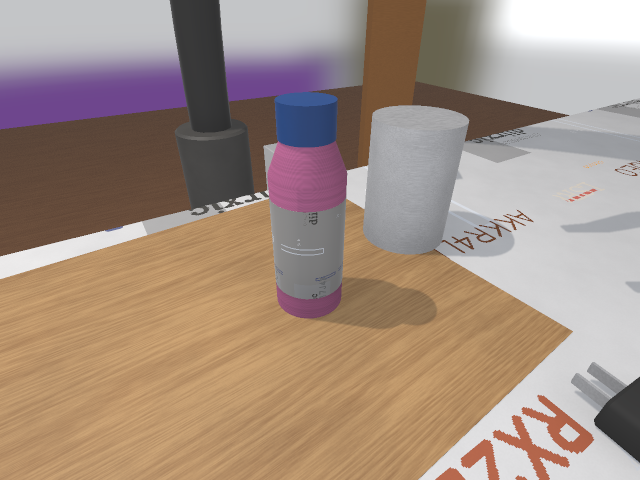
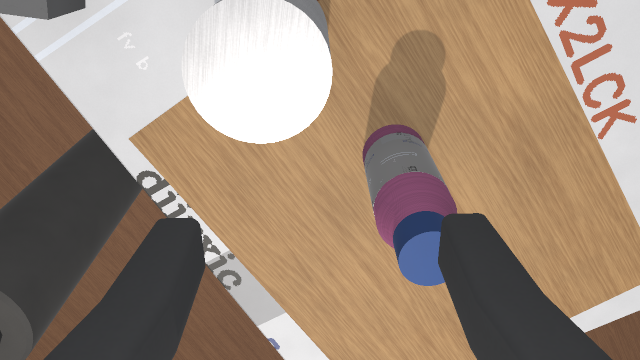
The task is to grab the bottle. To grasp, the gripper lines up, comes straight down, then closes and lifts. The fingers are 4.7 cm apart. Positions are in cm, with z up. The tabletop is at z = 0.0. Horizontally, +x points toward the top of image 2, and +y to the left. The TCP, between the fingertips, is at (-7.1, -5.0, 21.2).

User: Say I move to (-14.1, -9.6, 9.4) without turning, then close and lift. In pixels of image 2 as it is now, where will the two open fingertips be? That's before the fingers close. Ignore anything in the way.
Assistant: (366, 233) and (467, 231)

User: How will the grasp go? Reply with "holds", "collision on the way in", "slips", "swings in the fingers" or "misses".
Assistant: holds

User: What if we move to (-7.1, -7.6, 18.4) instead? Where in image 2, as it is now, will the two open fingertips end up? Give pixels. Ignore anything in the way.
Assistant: (329, 182) and (517, 179)

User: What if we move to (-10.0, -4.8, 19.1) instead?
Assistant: (221, 292) and (400, 289)

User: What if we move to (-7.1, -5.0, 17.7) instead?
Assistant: (230, 171) and (410, 168)

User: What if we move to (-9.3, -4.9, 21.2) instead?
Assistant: (206, 333) and (422, 329)

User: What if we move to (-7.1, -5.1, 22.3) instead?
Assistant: (193, 276) and (453, 272)

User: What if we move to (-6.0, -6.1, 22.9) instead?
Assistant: (241, 246) and (533, 241)

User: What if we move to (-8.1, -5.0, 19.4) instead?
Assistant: (222, 239) and (418, 236)
